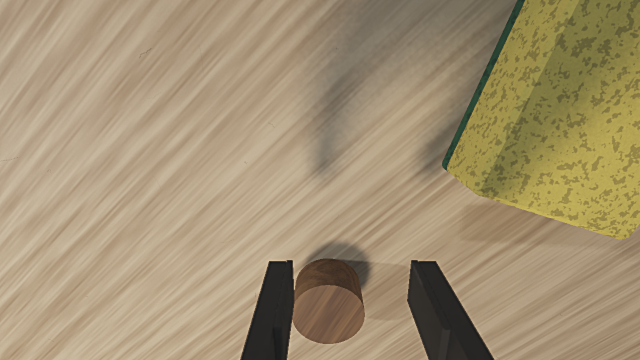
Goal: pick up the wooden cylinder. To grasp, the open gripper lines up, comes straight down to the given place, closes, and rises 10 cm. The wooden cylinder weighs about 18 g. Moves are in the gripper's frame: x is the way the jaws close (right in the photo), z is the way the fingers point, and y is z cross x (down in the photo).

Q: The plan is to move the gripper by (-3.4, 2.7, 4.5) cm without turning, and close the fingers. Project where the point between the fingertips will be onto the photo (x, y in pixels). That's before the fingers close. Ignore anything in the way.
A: (281, 269)

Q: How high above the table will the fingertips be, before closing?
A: 1.3 cm

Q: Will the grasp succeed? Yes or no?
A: No

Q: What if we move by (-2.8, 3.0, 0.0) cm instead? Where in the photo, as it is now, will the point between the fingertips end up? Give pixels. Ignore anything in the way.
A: (281, 340)

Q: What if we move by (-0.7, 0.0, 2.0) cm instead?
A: (331, 251)

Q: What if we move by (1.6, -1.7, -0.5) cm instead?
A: (400, 249)

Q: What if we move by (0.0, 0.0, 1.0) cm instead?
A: (349, 264)

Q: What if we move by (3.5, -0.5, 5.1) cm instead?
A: (408, 211)

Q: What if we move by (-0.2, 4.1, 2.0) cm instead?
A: (340, 325)

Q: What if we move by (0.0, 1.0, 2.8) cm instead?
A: (345, 261)

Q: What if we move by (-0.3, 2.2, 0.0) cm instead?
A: (341, 325)
